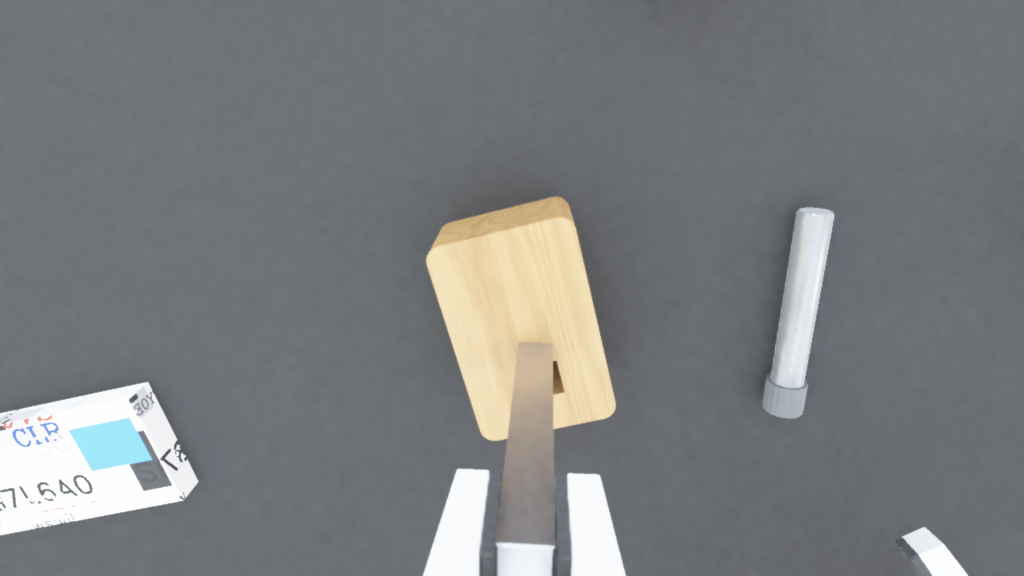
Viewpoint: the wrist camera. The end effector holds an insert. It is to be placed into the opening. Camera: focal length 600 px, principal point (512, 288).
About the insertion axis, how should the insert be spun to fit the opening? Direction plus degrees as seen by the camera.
CCW 15°
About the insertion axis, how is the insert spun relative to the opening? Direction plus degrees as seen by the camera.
CW 15°
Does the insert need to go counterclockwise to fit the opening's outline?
Yes
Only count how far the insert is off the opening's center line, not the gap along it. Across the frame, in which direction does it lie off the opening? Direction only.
left
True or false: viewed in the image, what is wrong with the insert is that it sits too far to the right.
False
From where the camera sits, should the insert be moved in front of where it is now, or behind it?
behind
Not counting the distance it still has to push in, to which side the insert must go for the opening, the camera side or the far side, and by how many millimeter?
To the far side, 8.3 mm.
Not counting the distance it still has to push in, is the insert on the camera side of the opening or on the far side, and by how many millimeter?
On the camera side, 8.3 mm.
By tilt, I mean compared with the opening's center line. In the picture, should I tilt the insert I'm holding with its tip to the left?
Yes
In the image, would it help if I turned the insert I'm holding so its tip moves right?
No
